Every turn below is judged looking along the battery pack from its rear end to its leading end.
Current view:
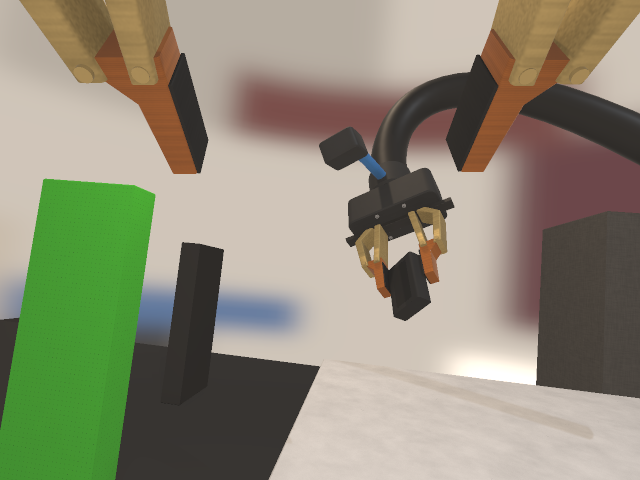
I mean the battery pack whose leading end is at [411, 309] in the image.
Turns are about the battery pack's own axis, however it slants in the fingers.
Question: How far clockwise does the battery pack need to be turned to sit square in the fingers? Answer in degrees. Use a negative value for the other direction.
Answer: -30.3
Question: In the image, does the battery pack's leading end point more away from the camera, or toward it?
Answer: toward
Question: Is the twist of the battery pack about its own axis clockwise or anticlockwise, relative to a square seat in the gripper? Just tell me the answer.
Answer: clockwise
